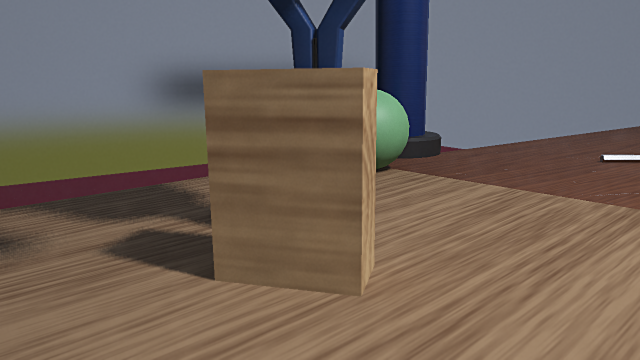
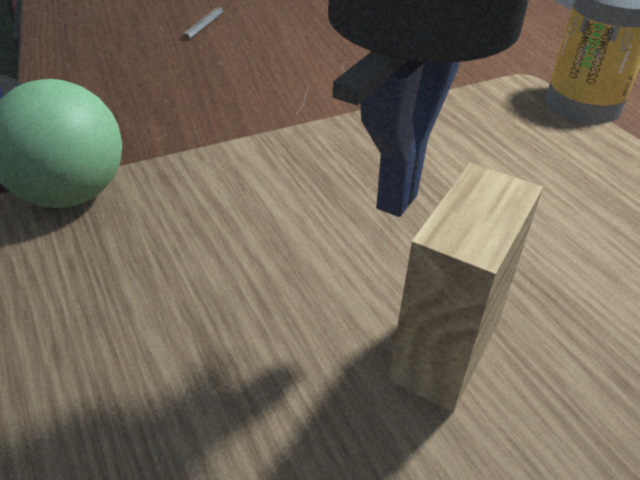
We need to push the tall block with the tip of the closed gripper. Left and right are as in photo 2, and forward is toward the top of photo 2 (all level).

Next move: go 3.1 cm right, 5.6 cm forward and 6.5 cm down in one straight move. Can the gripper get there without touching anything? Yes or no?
Yes
